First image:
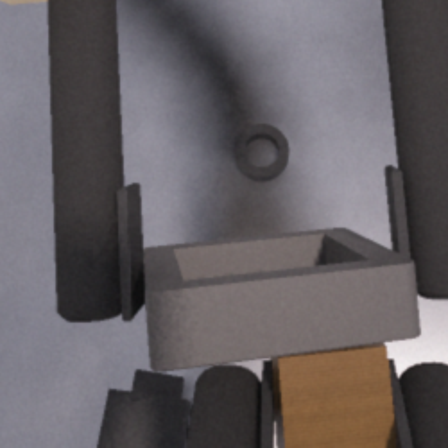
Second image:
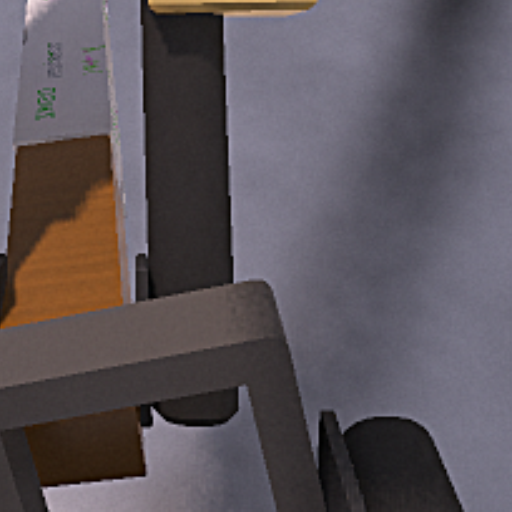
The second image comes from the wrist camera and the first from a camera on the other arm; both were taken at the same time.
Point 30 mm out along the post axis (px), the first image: (306, 140)
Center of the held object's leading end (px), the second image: (143, 439)

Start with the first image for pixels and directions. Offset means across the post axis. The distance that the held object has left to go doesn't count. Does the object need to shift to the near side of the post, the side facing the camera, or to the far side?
far

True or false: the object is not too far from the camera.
True
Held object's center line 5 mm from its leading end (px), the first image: (265, 286)

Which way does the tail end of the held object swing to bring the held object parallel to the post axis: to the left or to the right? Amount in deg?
0°

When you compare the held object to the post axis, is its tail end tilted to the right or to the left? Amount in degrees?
0°
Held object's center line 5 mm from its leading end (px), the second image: (146, 474)
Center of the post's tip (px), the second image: (71, 429)
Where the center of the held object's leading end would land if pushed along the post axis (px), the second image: (141, 417)

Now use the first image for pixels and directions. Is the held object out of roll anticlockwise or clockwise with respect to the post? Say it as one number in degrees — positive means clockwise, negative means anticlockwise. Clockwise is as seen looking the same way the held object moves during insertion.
-5

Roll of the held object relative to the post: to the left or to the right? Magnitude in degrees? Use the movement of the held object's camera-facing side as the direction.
Right, 5°
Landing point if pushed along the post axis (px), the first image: (269, 343)

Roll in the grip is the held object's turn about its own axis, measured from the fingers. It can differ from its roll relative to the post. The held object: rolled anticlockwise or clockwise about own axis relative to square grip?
Anticlockwise
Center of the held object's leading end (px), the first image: (267, 320)

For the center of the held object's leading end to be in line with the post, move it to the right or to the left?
Right

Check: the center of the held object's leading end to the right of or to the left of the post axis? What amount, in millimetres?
Left, 8 mm
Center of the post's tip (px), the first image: (323, 336)

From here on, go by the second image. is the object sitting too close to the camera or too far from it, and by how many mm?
too close to the camera, 1 mm

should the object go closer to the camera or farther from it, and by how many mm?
farther from the camera, 1 mm
